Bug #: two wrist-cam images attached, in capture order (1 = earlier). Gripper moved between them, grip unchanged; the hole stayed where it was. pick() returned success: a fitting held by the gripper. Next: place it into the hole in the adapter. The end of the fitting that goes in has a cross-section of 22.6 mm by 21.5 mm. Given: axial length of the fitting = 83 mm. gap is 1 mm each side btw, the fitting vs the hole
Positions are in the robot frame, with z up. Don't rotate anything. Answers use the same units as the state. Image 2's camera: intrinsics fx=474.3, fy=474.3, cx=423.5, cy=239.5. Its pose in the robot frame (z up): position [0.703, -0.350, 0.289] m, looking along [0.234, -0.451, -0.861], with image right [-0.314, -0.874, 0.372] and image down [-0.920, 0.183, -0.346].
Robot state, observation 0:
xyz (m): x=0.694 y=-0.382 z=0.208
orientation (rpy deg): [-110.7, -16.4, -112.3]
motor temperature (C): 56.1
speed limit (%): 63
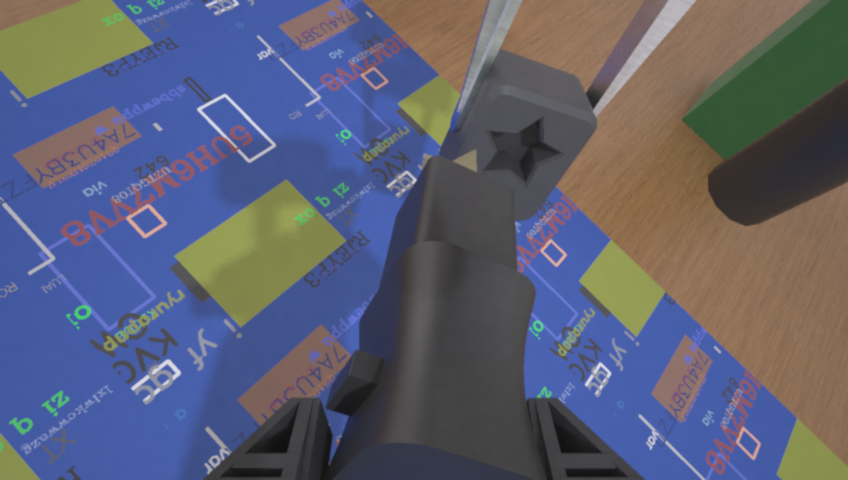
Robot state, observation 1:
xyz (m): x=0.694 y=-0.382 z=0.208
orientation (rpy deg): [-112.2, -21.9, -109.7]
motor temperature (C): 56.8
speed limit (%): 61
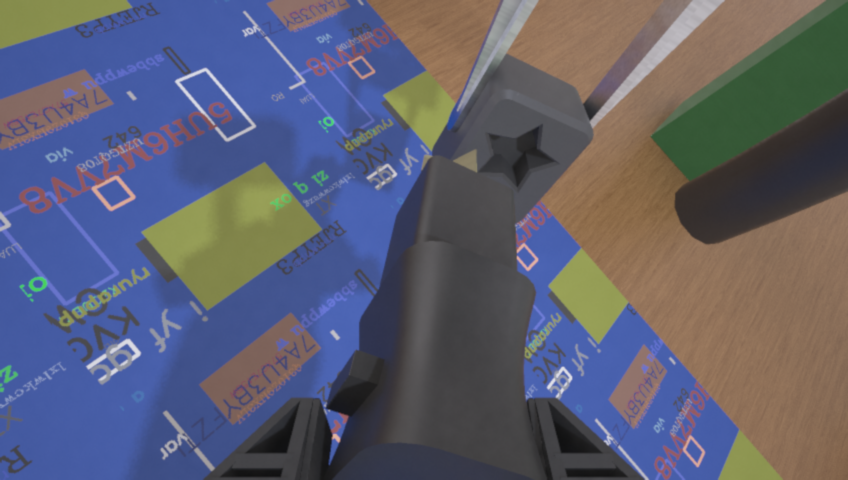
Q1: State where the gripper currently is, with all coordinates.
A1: x=0.694 y=-0.382 z=0.208

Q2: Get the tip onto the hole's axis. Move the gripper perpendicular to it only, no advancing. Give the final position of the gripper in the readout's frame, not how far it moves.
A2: x=0.680 y=-0.404 z=0.204

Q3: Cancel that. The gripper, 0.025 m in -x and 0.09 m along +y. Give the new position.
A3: x=0.669 y=-0.292 z=0.208
